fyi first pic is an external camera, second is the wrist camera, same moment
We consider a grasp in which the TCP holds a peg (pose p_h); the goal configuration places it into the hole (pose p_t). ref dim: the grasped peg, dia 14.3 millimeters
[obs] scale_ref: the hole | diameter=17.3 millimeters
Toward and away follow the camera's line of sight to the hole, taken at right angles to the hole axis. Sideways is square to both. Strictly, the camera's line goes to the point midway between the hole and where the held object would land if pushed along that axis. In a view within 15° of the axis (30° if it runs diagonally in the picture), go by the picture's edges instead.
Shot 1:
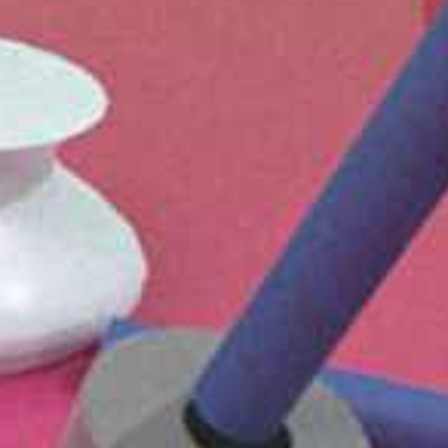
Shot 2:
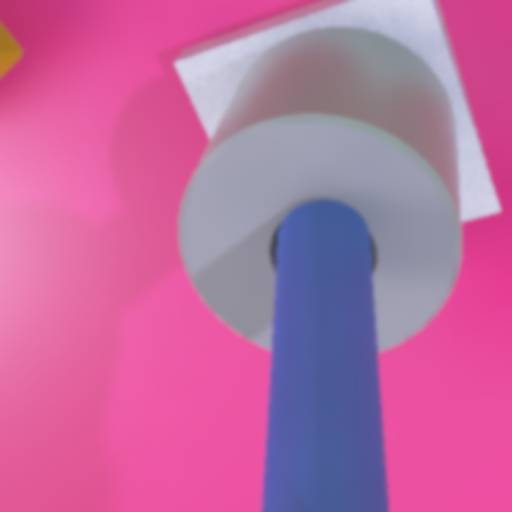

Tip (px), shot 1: (236, 406)
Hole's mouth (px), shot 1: (237, 429)
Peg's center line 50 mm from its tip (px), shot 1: (400, 166)
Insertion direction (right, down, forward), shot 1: [-0.22, 0.67, 0.71]
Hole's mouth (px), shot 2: (323, 255)
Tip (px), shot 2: (324, 238)
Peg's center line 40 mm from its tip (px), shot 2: (325, 428)
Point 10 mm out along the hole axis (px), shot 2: (316, 289)
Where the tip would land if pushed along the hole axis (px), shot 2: (324, 234)
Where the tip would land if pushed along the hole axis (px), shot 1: (233, 412)
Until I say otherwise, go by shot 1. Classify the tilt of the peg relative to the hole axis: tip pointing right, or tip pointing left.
Left
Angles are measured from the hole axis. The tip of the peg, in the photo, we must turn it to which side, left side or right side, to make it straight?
right
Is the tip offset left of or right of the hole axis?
Left
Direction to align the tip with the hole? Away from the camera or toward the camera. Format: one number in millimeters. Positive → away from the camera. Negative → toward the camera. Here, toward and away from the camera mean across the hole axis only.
-3.4
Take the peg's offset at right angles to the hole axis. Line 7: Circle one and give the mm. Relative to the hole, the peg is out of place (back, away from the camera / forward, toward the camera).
Back, away from the camera, 3.4 mm
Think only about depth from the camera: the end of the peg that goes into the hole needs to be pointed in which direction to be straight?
Toward the camera
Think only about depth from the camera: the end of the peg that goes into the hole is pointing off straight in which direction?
Away from the camera
